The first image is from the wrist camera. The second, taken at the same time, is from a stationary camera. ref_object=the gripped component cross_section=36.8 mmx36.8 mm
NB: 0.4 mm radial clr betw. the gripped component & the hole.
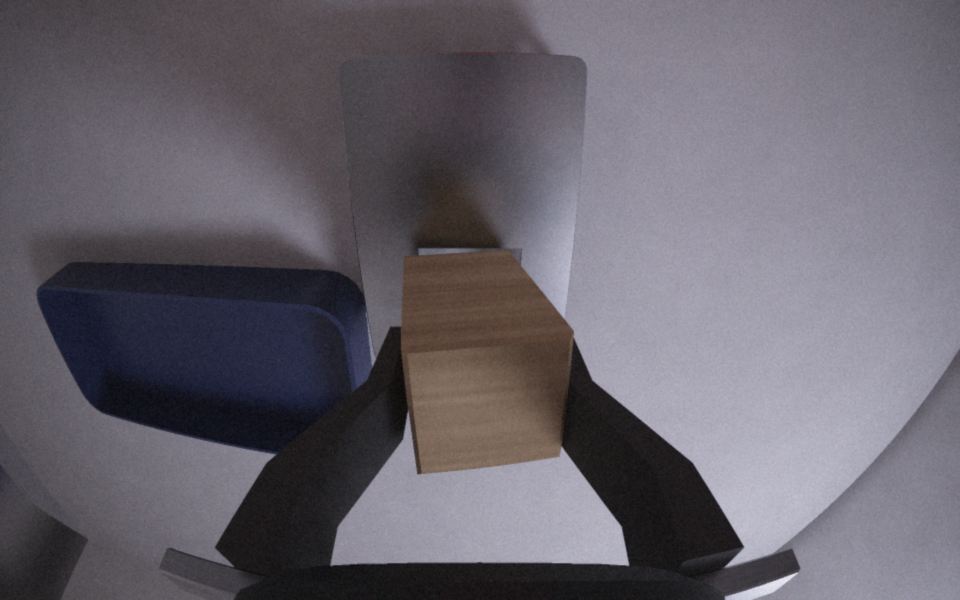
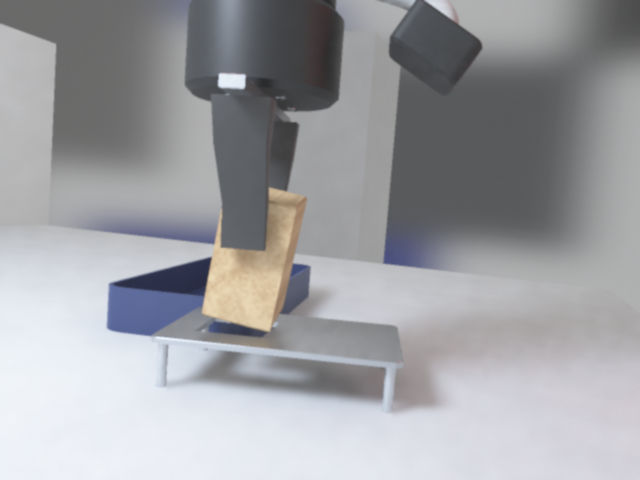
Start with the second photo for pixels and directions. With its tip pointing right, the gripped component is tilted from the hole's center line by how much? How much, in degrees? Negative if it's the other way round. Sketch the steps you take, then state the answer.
Tip at x=244, y=312
30 mm back along its center line: x=254, y=261
If it were straight, that would be at x=247, y=258
The difference has a component of 6.9 px right
At about 1.86 px/mm, that's 6.9 / 1.86 = 3.7 mm
Its tail end leans asin(3.7 / 30) = 7° that way, so its tip points left
Answer: -7
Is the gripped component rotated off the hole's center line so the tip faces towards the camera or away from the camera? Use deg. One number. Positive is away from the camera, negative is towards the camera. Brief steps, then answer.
If it were straight, the gripped component would be seen about 78° from end-on
It's seen about 67° from end-on
Its tail end leans 78 - 67 = 11° towards the camera, so its tip points away from the camera
Answer: 11
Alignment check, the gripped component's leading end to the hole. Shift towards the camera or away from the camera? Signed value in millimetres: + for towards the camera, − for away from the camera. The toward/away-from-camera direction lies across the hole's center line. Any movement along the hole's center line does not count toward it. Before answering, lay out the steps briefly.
The second photo: tip at x=244, y=312, hole at x=239, y=326
The first photo: tip at x=457, y=300, hole at x=470, y=293
Let g be the gap along the axis, d the offset away from the second photo's camera, and s the offset to the right in the second photo
s ≈ 2.1 mm
In the second photo it looks 7.8 mm out along the axis: 0.97 g + 0.23 d = 7.8
In the first photo it looks -4.5 mm across the axis (right is positive): -0.97 d - 0.26 s = -4.5
Solving: g = 7.1 mm, d = 4.1 mm
Answer: 4.1
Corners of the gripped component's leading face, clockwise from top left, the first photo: x=407, y=258, x=504, y=252, x=503, y=338, x=414, y=345
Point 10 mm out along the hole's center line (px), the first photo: x=469, y=307
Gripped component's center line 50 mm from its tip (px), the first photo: x=478, y=372
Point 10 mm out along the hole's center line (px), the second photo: x=240, y=308
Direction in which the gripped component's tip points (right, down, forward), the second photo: [-0.22, 0.94, 0.24]
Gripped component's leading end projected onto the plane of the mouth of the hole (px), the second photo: x=243, y=324
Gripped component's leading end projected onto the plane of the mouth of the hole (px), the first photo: x=458, y=290
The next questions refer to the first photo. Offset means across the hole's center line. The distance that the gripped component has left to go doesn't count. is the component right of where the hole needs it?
no
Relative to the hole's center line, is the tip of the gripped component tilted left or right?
Left
